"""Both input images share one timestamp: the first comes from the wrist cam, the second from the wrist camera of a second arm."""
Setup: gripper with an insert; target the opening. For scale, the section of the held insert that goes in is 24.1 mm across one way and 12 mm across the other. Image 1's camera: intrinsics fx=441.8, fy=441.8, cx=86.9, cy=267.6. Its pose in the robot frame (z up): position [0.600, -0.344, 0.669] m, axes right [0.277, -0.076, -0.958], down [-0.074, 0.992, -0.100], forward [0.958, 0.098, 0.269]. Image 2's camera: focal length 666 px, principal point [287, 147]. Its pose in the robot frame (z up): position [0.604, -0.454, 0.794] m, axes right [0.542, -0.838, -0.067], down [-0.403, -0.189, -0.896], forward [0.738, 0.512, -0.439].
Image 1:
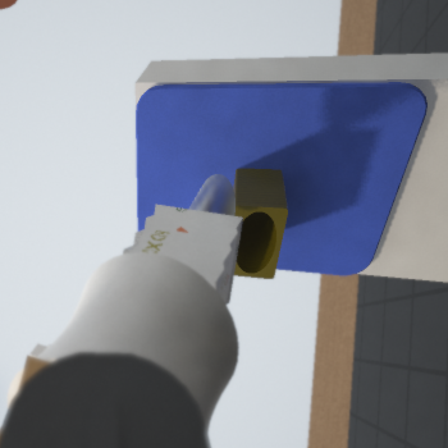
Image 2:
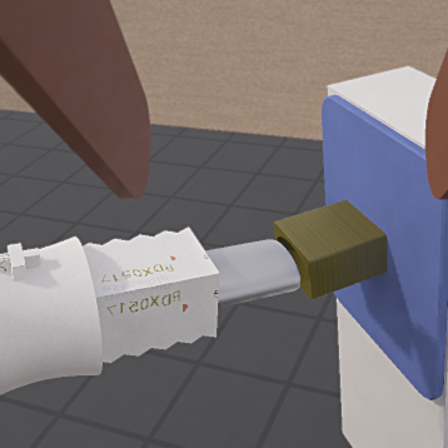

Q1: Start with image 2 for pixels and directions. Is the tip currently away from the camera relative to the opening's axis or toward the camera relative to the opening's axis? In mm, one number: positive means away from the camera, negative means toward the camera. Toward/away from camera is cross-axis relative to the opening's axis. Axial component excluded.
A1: -23.3
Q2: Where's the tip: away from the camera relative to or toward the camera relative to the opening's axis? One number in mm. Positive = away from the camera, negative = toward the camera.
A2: -23.3
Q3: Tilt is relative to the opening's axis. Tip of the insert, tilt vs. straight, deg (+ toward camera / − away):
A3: -6°
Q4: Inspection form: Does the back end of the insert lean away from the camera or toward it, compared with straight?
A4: The back end leans 6° toward the camera.
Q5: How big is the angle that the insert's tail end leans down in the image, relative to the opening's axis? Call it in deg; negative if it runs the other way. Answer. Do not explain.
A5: -7
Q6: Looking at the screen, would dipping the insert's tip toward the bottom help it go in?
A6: No
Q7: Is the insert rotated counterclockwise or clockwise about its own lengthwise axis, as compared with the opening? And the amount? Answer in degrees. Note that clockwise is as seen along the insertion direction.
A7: clockwise, 1 degree
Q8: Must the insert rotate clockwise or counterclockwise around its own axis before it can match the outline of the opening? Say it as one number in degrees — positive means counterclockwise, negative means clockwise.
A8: 1
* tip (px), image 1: [215, 208]
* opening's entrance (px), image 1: [254, 244]
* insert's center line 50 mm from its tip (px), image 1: [168, 307]
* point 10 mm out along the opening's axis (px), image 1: [255, 260]
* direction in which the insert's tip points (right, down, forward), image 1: [0.43, -0.55, 0.72]
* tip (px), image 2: [283, 263]
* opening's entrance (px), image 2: [291, 259]
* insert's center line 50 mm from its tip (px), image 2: [125, 295]
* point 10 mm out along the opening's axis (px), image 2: [266, 268]
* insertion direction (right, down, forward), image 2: [0.90, -0.24, 0.36]
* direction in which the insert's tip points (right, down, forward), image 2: [0.89, -0.10, 0.44]
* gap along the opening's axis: 10.8 mm
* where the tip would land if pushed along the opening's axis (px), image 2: [314, 253]
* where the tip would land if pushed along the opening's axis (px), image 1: [217, 193]
